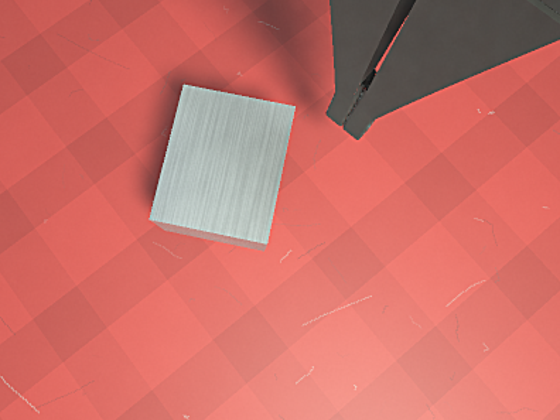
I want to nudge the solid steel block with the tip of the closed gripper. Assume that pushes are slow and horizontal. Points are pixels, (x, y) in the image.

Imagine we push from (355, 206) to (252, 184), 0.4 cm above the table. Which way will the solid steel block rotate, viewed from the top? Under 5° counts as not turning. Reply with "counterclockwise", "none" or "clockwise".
none
